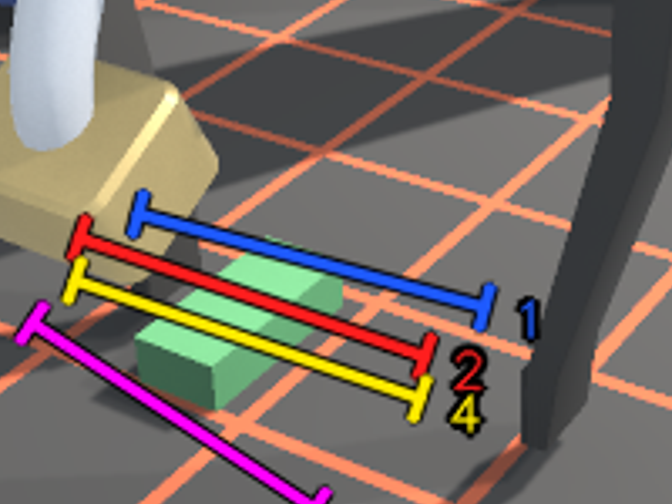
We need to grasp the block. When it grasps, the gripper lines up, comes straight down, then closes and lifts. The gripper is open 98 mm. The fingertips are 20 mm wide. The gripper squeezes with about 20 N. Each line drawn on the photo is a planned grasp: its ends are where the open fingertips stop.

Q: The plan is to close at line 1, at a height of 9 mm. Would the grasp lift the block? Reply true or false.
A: true
